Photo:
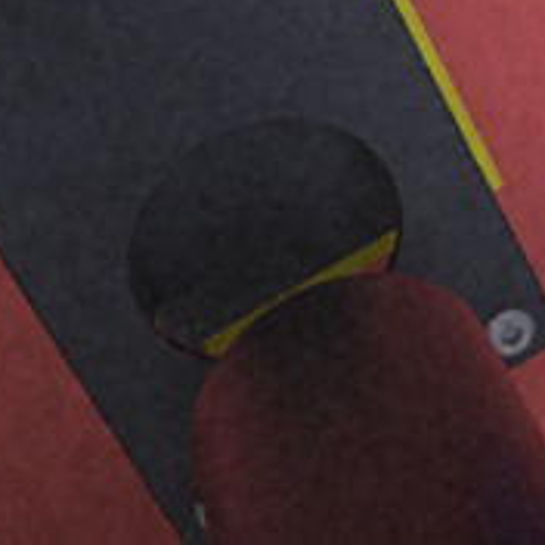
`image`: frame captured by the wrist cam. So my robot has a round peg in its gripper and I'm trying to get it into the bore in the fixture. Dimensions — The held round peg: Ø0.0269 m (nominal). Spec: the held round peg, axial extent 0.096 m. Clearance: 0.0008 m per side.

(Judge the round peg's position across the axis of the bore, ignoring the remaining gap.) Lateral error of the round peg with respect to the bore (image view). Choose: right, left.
Right

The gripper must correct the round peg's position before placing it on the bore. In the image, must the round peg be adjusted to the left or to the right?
To the left

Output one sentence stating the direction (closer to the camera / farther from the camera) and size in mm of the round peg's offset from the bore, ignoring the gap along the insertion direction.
The round peg is 2.6 mm closer to the camera.

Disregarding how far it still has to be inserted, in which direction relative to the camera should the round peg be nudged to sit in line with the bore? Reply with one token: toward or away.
away

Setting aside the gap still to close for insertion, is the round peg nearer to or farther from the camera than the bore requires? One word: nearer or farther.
nearer
